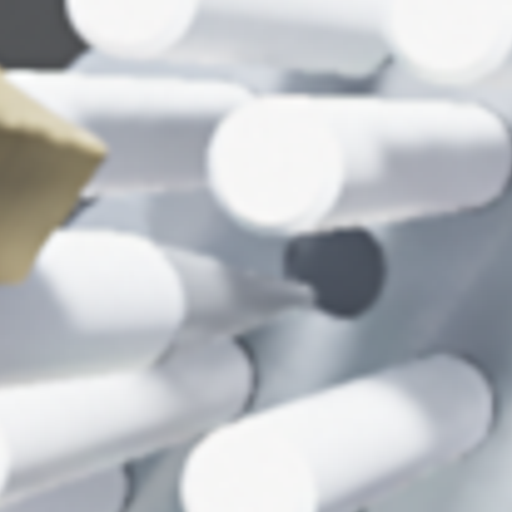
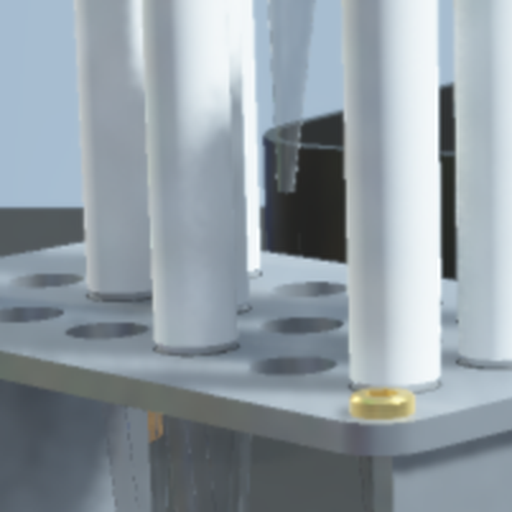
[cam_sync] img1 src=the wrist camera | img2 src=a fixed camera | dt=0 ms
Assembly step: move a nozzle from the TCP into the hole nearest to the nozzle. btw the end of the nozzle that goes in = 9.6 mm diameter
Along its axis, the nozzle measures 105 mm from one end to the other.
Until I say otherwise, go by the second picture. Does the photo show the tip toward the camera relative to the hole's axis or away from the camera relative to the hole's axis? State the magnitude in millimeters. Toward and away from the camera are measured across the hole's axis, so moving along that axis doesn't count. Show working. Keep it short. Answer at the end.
The second picture: tip at (285, 191), hole at (301, 325)
The first picture: tip at (304, 297), hole at (334, 269)
Let g be the gap along the axis, d the offset away from the second picture's camera, and s the offset to the right in the second picture
s ≈ -1.4 mm
In the second picture it looks 15.8 mm out along the axis: 0.98 g + 0.19 d = 15.8
In the first picture it looks 3.1 mm out along the axis: 0.3 g + 0.93 d - 0.22 s = 3.1
Solving: g = 16.6 mm, d = -2.3 mm
Answer: toward, 2.3 mm
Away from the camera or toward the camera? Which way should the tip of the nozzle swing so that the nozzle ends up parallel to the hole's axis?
toward
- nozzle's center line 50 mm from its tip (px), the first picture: (107, 306)
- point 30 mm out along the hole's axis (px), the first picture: (228, 289)
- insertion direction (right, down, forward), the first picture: [0.23, -0.03, 0.97]
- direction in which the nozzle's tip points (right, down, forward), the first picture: [0.19, 0.03, 0.98]
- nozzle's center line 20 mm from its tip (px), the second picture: (291, 18)
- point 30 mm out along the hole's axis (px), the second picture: (294, 72)
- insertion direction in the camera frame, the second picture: [0.05, 0.95, 0.30]
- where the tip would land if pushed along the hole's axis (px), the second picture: (289, 329)
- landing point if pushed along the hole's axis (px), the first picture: (357, 285)
